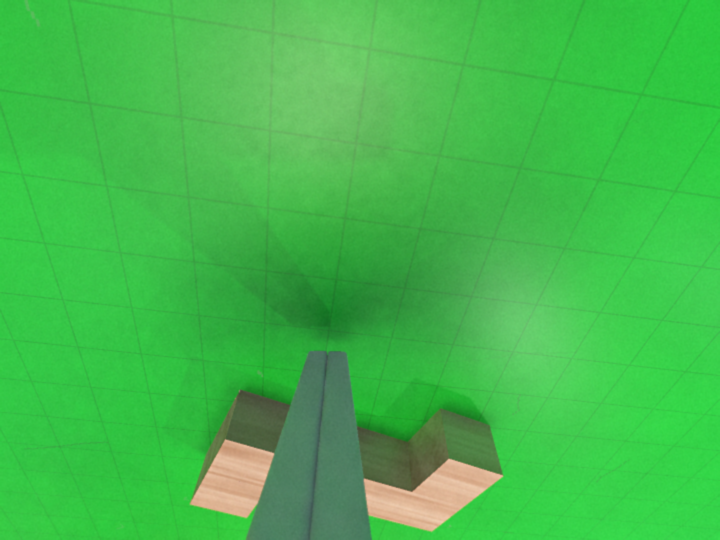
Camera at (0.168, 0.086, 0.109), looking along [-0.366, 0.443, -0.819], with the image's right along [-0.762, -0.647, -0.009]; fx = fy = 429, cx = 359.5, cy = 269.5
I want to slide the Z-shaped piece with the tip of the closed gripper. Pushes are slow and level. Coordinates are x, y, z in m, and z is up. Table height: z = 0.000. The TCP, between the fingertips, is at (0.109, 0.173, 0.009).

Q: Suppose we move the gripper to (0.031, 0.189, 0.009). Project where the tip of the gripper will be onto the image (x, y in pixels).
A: (454, 464)

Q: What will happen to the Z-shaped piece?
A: It slides, and turns clockwise by about 20° (seen from above).
